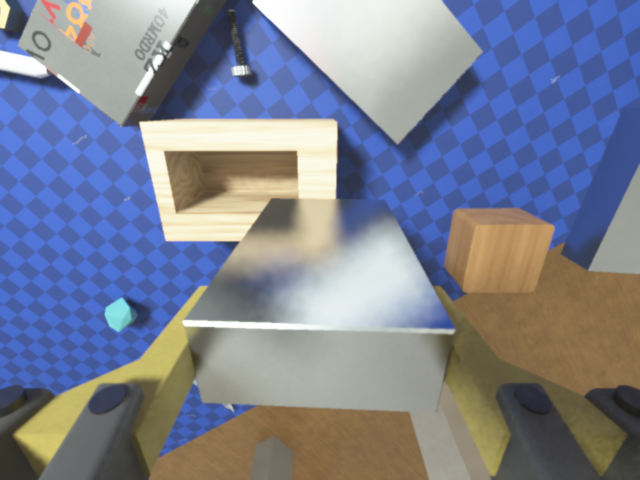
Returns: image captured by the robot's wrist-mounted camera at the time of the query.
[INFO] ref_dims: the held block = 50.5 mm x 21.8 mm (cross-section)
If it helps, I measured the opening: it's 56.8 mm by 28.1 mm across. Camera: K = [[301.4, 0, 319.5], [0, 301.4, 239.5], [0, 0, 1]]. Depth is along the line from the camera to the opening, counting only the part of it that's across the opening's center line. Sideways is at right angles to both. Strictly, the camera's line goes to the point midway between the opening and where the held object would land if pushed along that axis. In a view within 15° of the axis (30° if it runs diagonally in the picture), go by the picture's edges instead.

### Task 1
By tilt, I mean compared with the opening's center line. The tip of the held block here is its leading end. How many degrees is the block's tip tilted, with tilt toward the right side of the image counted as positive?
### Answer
3°

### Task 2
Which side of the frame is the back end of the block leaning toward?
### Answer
Left

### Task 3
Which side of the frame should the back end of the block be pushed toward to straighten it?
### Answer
Right

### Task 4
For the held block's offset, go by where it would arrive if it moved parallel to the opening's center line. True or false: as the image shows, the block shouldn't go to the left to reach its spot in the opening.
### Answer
False

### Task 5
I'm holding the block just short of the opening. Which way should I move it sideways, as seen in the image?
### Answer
Left.
